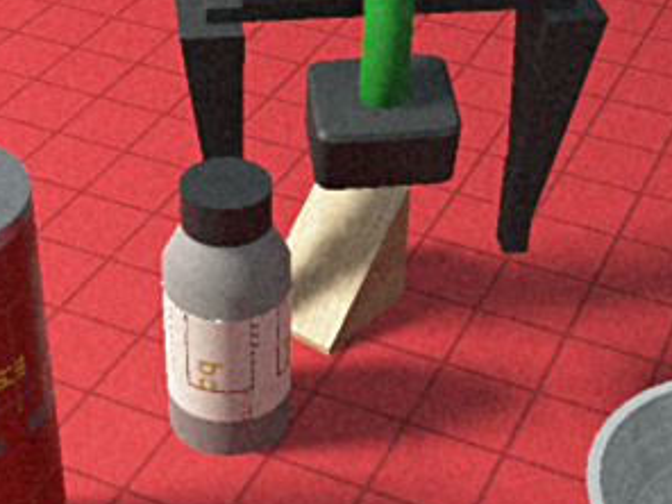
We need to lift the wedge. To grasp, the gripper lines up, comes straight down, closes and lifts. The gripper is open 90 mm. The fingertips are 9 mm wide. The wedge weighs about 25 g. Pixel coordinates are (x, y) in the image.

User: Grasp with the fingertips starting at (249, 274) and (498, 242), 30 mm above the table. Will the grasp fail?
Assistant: Yes.
